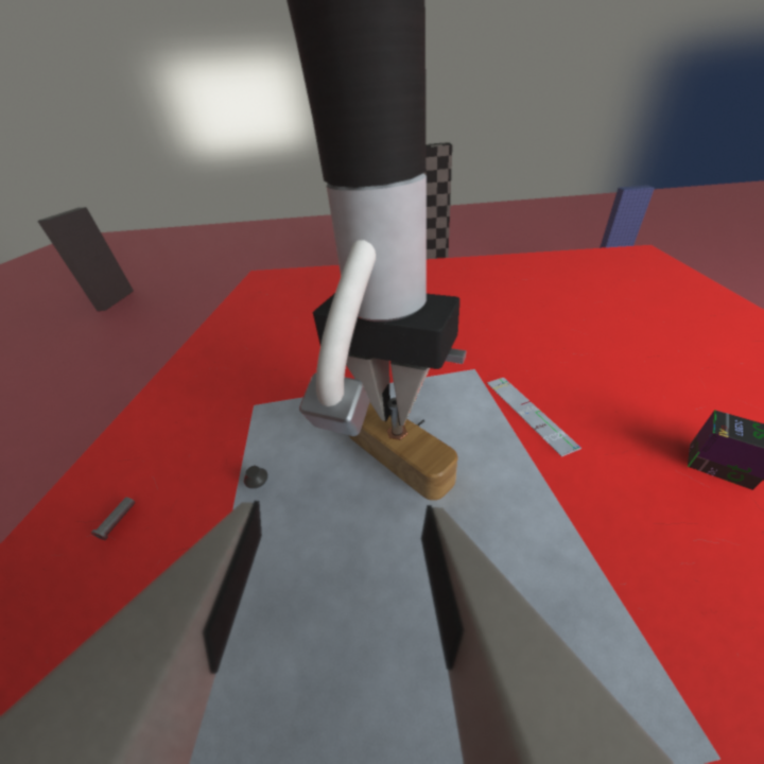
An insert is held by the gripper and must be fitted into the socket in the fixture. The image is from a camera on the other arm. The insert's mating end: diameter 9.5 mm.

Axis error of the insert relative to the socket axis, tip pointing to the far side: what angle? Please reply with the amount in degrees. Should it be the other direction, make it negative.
0
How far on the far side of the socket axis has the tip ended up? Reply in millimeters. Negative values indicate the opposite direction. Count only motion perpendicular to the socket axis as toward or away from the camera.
0
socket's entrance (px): [397, 431]
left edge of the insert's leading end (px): [391, 431]
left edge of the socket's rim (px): [391, 431]
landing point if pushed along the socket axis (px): [397, 431]
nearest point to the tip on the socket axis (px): [397, 430]
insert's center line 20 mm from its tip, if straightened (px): [395, 414]
